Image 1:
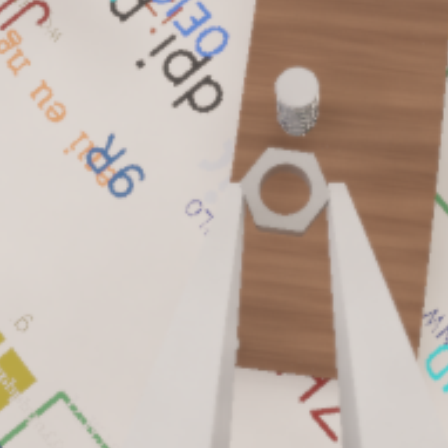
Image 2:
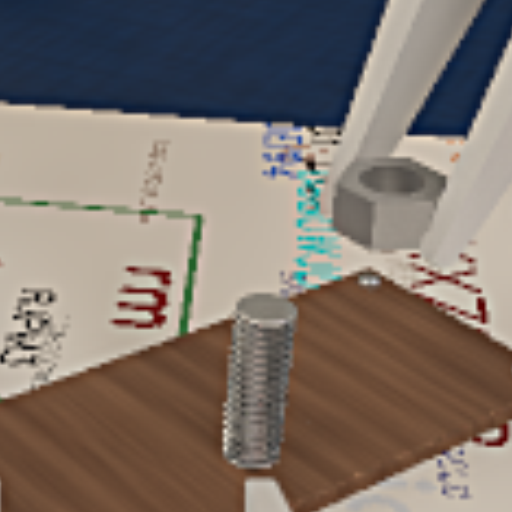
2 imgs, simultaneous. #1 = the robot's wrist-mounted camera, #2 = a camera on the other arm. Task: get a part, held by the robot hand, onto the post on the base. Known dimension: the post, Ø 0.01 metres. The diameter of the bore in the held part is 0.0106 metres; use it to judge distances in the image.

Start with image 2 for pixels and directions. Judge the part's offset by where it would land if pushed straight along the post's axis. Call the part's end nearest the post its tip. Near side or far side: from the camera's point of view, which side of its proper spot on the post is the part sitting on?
Far side

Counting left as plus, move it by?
17.2 mm

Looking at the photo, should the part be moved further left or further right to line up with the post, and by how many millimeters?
Further left, 17.2 mm

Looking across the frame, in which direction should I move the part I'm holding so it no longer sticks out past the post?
To the left.
